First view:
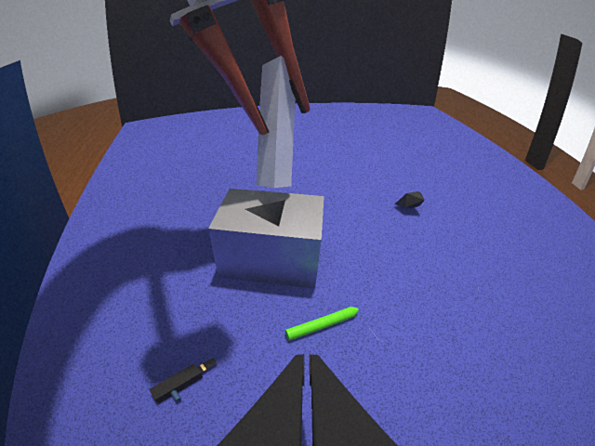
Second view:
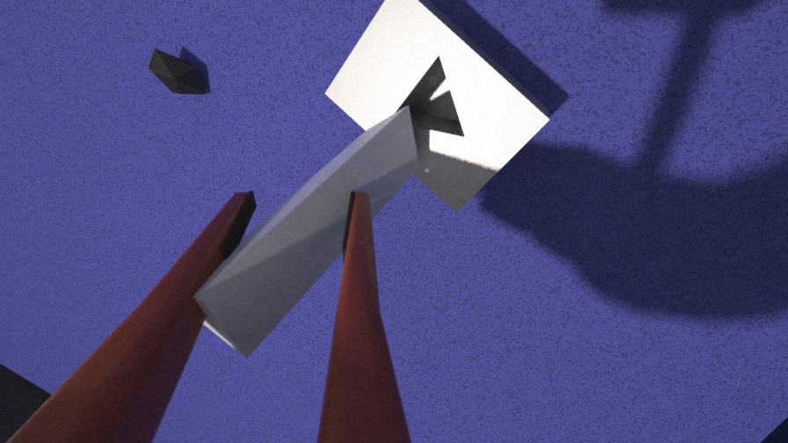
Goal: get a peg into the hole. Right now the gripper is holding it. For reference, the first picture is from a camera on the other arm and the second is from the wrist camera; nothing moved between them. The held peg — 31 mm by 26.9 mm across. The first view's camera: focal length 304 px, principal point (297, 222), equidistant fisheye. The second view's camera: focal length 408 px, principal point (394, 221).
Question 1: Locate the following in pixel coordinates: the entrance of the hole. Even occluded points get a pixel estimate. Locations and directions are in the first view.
(269, 211)

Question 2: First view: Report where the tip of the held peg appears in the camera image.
(273, 186)

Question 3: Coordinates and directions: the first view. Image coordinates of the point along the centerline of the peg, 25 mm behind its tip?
(275, 157)

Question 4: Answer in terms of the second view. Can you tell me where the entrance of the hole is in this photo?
(430, 105)

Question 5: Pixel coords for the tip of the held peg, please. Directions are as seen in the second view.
(397, 135)

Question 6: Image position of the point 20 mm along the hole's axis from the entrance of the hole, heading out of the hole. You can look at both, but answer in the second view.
(418, 109)

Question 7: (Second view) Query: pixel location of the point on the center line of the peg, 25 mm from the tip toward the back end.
(366, 165)

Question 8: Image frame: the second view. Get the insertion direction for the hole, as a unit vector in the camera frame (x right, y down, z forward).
[0.31, -0.34, 0.89]

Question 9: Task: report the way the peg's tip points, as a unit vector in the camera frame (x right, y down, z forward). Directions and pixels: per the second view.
[0.53, -0.62, 0.58]

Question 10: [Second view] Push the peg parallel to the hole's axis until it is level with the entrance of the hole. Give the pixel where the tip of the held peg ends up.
(406, 130)

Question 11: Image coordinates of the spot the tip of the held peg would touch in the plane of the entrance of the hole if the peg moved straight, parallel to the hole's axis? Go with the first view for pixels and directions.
(274, 200)

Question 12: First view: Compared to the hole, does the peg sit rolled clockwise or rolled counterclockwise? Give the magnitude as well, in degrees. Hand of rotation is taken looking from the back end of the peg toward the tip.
20.0° clockwise

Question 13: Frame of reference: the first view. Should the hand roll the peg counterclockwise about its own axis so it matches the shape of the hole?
yes

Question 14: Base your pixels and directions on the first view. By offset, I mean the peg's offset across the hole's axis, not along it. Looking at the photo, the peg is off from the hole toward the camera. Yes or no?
No

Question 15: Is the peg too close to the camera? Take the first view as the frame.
No.

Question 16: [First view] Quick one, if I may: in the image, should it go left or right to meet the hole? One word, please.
left

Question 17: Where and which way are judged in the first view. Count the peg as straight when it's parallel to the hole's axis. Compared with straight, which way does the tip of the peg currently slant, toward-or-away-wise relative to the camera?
Toward the camera

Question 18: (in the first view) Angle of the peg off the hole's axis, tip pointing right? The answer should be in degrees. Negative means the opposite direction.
-2.8

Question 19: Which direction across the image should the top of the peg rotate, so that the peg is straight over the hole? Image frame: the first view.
Left

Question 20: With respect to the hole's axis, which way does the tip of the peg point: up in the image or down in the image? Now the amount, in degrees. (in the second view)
13.8° up

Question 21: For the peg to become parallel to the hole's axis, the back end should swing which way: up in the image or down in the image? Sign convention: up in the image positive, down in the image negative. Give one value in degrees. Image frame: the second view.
+13.8
